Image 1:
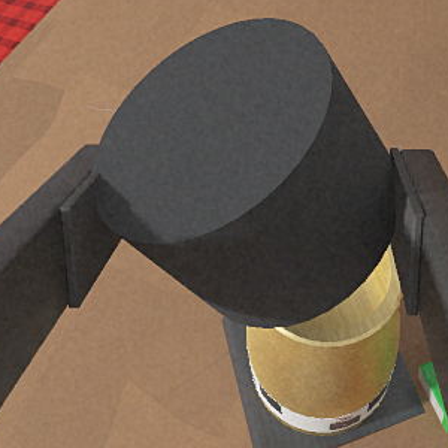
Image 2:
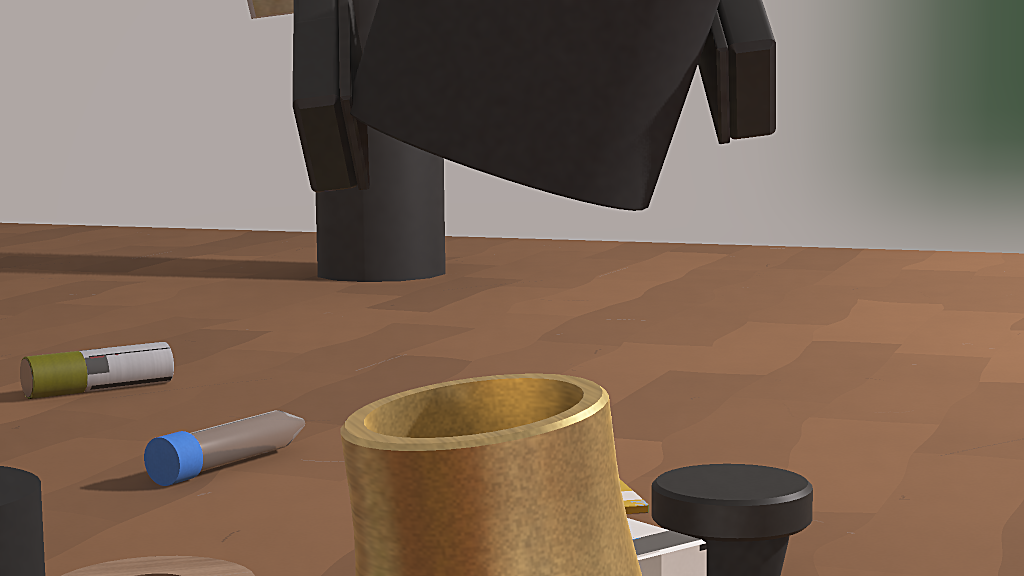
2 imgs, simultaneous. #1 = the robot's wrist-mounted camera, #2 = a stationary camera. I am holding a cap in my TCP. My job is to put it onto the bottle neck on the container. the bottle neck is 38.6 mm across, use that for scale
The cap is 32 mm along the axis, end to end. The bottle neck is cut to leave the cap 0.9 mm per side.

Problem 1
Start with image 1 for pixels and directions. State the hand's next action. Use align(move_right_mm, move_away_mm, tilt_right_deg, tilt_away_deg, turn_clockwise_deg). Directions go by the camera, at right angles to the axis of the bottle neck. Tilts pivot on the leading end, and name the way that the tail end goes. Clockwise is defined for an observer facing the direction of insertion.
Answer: align(7.8, 6.6, 25, -1, 0)
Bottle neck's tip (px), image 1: (326, 265)
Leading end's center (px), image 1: (291, 214)
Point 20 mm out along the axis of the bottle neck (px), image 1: (328, 223)
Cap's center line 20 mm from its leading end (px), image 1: (241, 157)
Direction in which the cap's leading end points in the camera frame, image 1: [0.43, 0.63, 0.65]
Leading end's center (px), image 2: (497, 157)
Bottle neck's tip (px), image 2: (473, 406)
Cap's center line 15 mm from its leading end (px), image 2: (530, 57)
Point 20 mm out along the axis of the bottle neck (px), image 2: (455, 269)
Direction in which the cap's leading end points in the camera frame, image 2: [-0.31, 0.93, 0.17]
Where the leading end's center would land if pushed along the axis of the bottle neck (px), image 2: (527, 389)
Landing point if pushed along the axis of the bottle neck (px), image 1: (293, 290)
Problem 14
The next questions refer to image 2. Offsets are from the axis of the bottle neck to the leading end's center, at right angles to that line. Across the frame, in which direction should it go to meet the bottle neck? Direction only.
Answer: left
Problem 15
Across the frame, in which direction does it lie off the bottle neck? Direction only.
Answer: right
